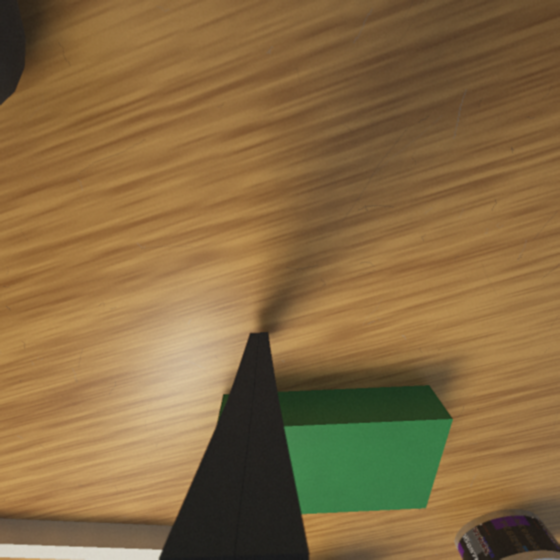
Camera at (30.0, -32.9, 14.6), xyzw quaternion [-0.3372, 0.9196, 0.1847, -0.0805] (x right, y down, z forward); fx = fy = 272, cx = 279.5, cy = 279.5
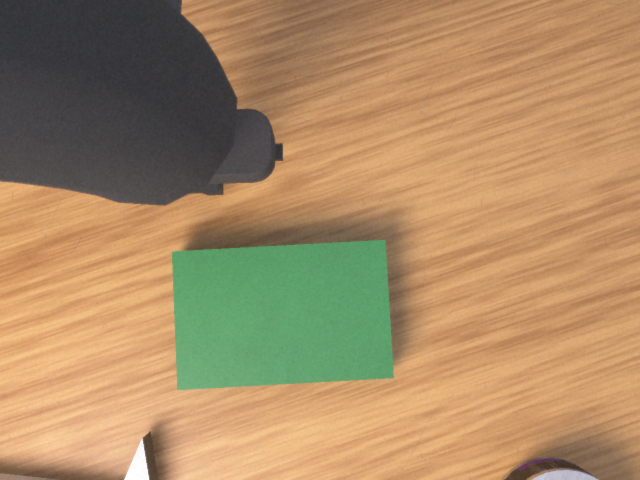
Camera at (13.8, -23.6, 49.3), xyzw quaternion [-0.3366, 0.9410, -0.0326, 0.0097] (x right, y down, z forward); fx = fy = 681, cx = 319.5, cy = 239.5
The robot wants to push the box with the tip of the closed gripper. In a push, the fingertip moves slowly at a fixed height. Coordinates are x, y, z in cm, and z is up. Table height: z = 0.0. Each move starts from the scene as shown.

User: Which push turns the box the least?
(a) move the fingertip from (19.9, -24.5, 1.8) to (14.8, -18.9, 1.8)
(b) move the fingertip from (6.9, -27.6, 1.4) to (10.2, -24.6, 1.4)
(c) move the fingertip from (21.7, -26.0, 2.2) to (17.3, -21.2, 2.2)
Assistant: (b)

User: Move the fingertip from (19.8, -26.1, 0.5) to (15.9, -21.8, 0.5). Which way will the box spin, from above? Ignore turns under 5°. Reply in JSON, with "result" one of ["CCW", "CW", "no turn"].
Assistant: {"result": "no turn"}

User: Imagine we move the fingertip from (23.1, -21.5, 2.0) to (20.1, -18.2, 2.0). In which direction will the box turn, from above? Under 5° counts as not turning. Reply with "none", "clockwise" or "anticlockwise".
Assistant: anticlockwise

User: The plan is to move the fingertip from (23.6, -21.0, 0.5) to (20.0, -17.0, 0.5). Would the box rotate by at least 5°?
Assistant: Yes.

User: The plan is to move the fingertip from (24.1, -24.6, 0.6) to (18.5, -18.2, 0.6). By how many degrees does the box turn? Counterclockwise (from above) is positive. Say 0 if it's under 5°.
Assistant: 23

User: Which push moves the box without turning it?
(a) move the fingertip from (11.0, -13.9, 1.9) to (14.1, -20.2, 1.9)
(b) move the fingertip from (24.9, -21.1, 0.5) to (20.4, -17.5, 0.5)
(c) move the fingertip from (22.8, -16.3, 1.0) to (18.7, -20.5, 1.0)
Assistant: (a)

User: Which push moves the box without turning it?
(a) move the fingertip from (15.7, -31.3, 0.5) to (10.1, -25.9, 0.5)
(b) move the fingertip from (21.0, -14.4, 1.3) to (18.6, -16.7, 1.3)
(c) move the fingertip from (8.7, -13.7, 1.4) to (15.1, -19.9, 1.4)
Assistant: (b)
